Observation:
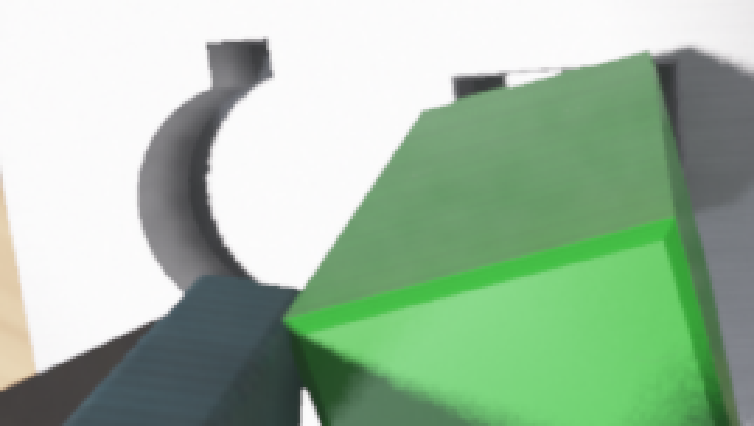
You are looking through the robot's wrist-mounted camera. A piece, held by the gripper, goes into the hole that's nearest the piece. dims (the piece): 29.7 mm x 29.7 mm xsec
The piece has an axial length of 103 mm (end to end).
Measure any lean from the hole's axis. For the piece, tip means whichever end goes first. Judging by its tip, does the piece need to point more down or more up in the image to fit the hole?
down

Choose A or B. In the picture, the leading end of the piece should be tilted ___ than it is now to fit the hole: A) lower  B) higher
A

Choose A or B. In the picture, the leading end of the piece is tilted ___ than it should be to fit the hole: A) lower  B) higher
B

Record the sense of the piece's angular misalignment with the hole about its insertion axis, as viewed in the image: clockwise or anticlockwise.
anticlockwise
